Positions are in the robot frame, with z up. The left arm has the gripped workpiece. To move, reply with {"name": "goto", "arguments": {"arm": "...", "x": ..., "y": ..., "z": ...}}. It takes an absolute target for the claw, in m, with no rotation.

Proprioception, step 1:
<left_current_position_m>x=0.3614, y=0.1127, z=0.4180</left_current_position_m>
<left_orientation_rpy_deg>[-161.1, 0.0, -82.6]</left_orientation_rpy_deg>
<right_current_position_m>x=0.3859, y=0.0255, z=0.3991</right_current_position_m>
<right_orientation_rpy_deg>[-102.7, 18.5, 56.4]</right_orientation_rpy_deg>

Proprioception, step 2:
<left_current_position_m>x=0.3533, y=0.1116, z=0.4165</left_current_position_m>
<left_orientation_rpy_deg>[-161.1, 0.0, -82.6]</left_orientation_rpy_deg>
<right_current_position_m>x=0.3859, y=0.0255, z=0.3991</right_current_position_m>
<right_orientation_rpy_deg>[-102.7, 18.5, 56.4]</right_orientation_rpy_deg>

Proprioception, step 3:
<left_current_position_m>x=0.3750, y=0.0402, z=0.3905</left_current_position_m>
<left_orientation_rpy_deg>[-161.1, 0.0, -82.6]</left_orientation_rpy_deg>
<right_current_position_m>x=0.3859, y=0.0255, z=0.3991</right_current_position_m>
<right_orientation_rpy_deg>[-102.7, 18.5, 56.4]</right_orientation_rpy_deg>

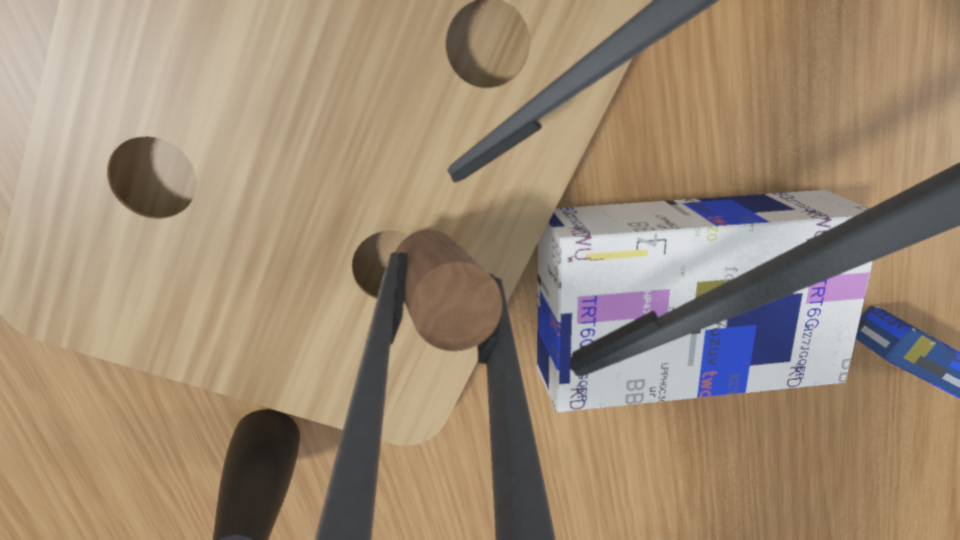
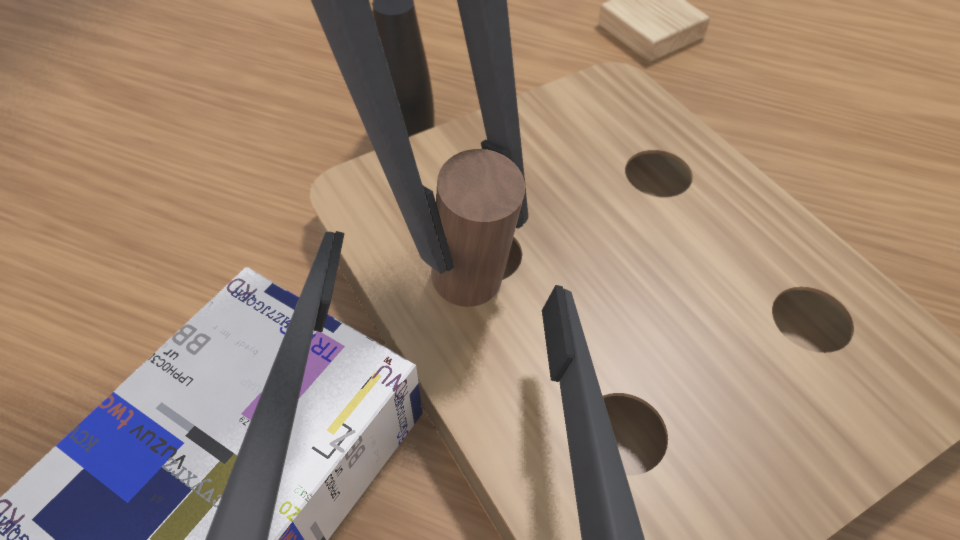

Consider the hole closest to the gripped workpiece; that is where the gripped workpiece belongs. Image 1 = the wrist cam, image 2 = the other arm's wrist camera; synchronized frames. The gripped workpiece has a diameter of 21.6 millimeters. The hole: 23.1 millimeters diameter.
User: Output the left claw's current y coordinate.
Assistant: 0.0402

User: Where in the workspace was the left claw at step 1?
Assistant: x=0.3614, y=0.1127, z=0.4180
